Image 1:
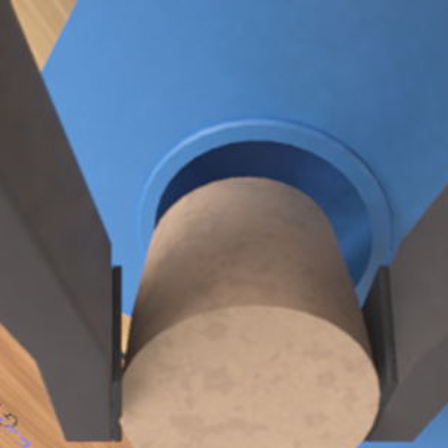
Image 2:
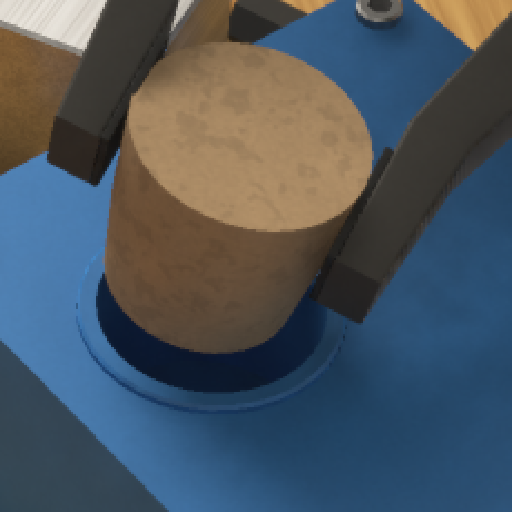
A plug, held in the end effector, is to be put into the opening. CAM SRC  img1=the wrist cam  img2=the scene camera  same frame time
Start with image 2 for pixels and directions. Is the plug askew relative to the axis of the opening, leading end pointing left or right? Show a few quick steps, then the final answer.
Leading end at (199, 275)
20 mm back along its center line: (238, 168)
If it were straight, that would be at (208, 159)
The difference has a component of 31.0 px right
At about 8.65 px/mm, that's 31.0 / 8.65 = 3.6 mm
Its back end leans asin(3.6 / 20) = 10° that way, so its leading end points left
Final answer: left

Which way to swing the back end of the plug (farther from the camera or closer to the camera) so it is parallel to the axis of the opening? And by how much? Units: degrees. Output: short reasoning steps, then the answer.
If it were straight, the plug would be seen about 43° from end-on
It's seen about 41° from end-on
Its back end leans 43 - 41 = 2° closer to the camera, so its leading end points farther from the camera
Final answer: farther, 2°
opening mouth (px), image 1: (261, 240)
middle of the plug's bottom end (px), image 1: (241, 261)
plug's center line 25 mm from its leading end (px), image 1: (246, 401)
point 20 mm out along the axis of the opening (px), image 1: (235, 345)
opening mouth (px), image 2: (211, 305)
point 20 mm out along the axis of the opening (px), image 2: (220, 191)
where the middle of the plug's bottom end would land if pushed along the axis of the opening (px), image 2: (197, 300)
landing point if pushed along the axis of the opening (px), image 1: (247, 238)
